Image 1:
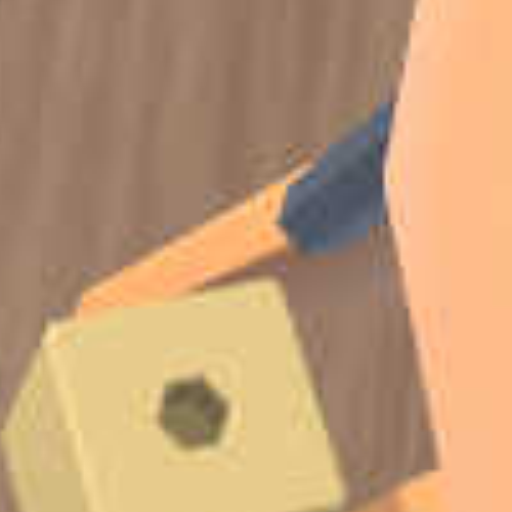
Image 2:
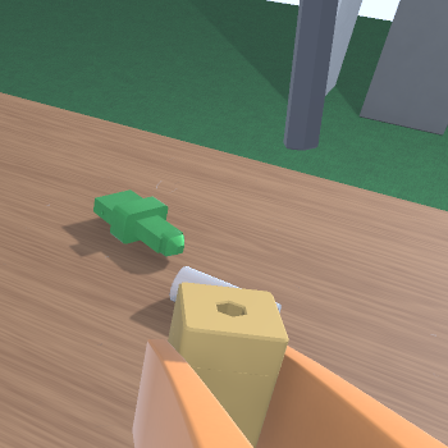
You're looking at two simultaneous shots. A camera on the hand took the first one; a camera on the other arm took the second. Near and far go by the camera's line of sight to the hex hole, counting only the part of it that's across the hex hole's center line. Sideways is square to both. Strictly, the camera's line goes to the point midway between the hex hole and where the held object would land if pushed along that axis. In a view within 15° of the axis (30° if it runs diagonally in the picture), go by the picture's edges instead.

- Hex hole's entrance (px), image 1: [196, 413]
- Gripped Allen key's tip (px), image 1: [314, 218]
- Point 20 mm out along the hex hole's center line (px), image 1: [261, 315]
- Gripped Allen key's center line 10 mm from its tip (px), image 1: [365, 178]
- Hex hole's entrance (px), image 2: [230, 308]
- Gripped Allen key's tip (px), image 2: [300, 146]
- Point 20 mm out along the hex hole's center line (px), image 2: [262, 182]
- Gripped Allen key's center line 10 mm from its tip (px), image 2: [310, 65]
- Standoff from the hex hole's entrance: 26.1 mm
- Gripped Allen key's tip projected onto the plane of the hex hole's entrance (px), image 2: [253, 319]
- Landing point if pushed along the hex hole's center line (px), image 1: [224, 358]
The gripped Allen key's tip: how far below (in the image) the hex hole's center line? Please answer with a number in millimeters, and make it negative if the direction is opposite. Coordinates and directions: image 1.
-3.5
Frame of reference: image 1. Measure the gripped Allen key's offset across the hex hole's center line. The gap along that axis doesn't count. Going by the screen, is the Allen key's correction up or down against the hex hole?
The correction is down on the screen.
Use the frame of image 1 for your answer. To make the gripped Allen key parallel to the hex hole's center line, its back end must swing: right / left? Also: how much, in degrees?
2° left
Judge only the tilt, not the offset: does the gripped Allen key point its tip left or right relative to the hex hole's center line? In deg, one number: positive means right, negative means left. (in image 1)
-2
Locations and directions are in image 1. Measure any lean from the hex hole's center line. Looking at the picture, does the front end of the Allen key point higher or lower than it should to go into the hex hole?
higher
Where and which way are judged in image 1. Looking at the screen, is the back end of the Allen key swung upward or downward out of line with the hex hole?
downward
